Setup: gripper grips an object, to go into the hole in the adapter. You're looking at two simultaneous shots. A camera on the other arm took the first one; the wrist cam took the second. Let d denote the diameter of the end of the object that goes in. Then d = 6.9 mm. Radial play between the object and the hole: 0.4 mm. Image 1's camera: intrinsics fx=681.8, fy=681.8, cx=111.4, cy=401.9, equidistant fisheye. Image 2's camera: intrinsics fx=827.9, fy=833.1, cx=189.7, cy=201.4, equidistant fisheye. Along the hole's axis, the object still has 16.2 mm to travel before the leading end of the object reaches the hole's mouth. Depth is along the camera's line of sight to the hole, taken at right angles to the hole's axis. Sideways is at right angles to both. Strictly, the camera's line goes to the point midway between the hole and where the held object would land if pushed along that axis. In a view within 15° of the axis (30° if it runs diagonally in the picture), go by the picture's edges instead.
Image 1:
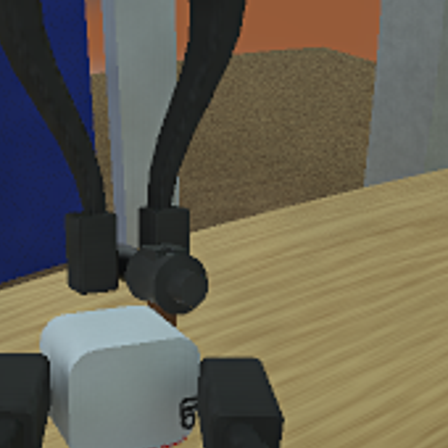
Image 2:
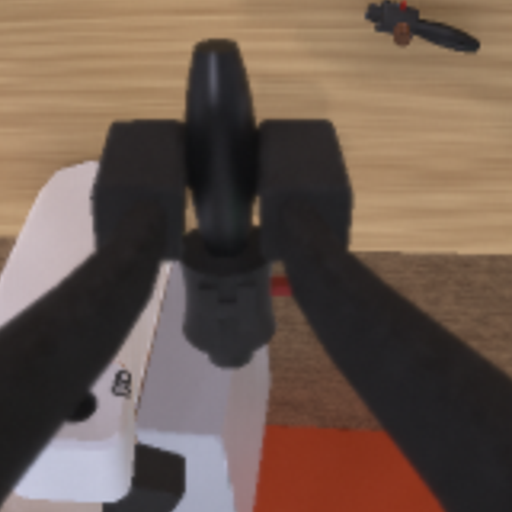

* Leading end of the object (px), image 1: (194, 290)
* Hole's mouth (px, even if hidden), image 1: (109, 351)
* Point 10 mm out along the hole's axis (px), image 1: (89, 330)
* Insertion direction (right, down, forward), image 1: [0.36, 0.45, -0.82]
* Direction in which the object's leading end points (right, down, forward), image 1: [0.42, 0.34, -0.84]
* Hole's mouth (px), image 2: (74, 404)
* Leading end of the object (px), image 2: (230, 354)
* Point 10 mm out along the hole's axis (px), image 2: (67, 362)
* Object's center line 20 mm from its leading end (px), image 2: (225, 236)
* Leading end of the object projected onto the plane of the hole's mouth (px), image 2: (227, 424)
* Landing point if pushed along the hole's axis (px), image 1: (235, 317)
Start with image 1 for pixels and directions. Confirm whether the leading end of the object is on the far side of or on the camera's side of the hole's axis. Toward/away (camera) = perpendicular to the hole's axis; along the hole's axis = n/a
Far side
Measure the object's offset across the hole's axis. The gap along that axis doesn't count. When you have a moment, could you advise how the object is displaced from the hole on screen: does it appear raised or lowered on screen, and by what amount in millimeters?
Raised, 18.9 mm
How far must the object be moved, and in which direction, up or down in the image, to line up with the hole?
18.9 mm down
